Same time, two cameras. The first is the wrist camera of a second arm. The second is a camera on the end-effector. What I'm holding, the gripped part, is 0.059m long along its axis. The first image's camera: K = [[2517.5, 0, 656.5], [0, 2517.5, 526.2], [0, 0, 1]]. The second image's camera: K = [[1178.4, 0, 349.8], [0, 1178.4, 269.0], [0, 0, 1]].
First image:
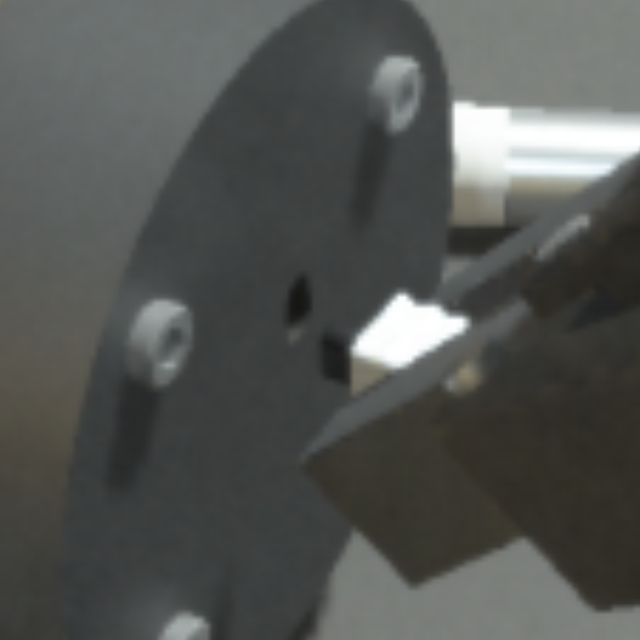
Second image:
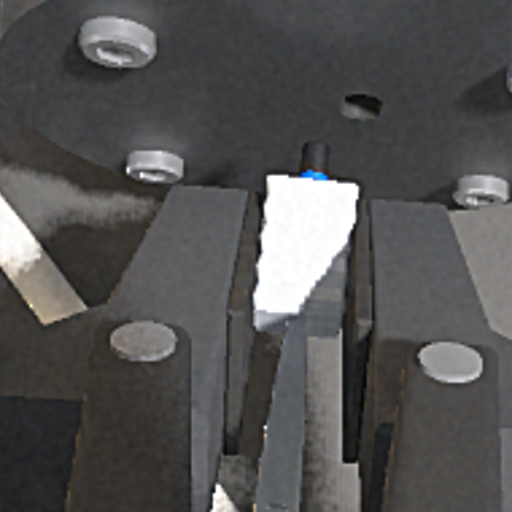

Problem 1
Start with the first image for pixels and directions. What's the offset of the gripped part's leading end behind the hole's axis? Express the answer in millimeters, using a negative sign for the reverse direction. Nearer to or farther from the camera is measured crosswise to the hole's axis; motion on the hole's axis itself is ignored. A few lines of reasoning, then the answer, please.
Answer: The first image: tip at (328, 349), hole at (298, 307)
The second image: tip at (316, 150), hole at (361, 107)
Let g be the gap along the axis, d the offset away from the first image's camera, and s the offset downward in the first image
s ≈ 2.5 mm
In the first image it looks 3.4 mm out along the axis: 0.92 g + 0.39 d = 3.4
In the second image it looks -4.1 mm across the axis (right is positive): 0.7 d - 0.72 s = -4.1
Solving: g = 5.1 mm, d = -3.3 mm
Answer: -3.3
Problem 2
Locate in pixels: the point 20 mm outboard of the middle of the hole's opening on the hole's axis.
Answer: (510, 380)
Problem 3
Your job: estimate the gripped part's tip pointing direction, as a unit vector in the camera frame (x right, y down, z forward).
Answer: [-0.90, -0.33, 0.27]
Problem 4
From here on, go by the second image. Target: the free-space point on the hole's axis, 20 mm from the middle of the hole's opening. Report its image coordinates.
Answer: (349, 301)
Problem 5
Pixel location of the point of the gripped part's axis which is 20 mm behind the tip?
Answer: (294, 348)
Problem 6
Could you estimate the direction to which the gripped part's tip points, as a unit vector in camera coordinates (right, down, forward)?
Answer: [0.10, -0.96, 0.26]
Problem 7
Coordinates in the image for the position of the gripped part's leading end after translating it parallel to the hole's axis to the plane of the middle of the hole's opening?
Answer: (319, 102)
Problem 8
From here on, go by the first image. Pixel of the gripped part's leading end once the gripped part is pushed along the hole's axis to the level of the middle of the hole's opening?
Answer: (274, 330)
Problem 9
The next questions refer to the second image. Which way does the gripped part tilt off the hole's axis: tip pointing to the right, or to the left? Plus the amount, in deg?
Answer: 2° right
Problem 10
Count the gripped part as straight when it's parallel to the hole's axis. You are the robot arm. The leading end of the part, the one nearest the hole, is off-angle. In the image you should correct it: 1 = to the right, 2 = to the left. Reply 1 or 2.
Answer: 2
